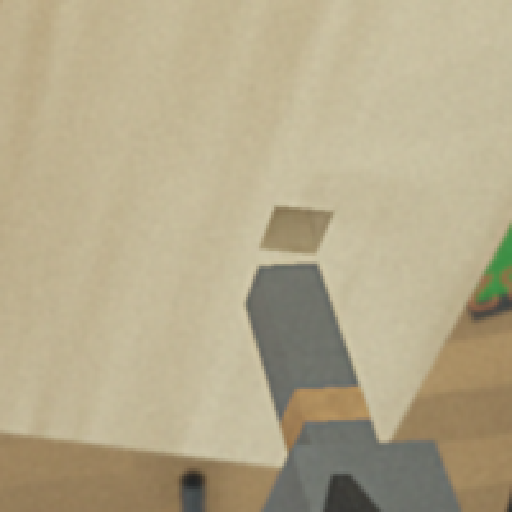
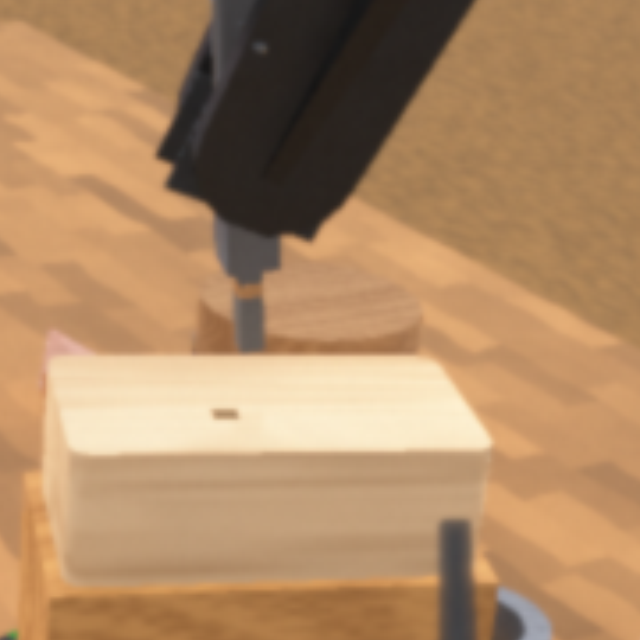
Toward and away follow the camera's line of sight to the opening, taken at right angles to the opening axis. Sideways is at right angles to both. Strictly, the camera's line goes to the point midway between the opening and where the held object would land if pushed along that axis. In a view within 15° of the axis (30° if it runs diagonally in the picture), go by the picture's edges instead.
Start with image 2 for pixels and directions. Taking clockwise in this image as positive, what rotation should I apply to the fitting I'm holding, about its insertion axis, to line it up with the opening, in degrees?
+5°
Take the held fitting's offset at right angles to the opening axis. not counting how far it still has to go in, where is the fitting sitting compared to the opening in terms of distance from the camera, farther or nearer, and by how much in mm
farther, 3.8 mm
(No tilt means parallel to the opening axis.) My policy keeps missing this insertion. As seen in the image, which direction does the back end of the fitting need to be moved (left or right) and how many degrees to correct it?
Right, 5 degrees
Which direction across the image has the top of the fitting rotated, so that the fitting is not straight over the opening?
Left
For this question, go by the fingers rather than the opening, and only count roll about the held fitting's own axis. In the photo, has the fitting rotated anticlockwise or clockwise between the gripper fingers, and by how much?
It has rotated 5° anticlockwise between the fingers.
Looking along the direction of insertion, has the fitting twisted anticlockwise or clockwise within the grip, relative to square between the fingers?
anticlockwise
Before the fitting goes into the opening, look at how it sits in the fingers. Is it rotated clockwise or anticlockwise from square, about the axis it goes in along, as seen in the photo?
It's rotated anticlockwise from square.
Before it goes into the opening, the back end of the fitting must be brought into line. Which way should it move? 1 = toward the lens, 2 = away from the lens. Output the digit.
2
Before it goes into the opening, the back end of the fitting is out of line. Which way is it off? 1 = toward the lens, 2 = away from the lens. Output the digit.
1
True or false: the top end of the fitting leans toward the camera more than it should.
True
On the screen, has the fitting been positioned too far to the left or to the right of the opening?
It has been positioned too far to the right.
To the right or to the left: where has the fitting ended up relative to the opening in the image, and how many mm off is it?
To the right, 2.7 mm
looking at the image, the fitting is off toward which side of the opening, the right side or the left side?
the right side
